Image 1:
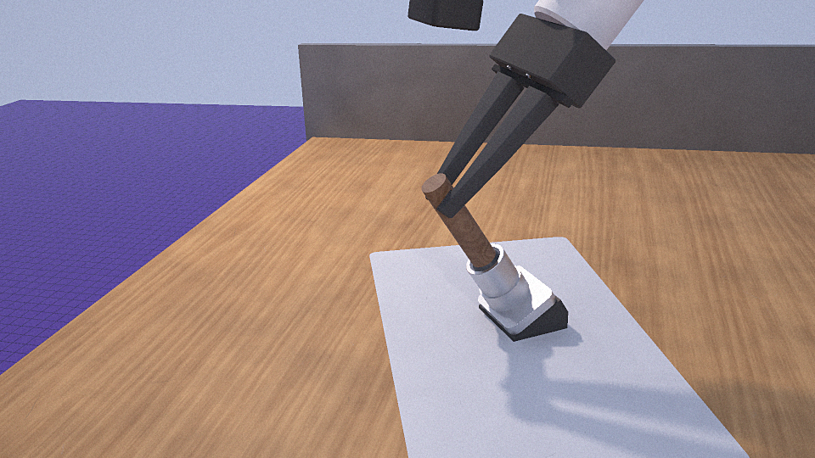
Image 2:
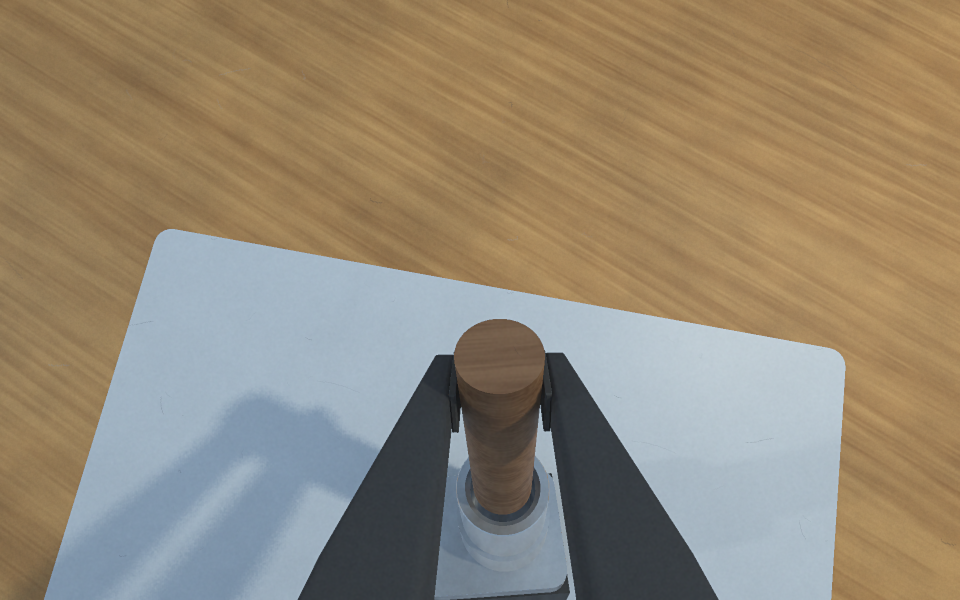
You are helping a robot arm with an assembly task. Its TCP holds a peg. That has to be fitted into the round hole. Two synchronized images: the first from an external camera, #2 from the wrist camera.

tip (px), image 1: (483, 257)
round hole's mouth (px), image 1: (484, 258)
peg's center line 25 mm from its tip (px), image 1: (470, 238)
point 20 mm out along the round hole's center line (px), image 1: (474, 243)
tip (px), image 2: (502, 484)
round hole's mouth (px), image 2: (502, 486)
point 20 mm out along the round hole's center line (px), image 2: (502, 466)
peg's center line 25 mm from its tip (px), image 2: (501, 458)
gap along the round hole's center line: 1.7 mm
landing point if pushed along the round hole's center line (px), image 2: (502, 485)
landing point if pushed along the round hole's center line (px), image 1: (484, 259)
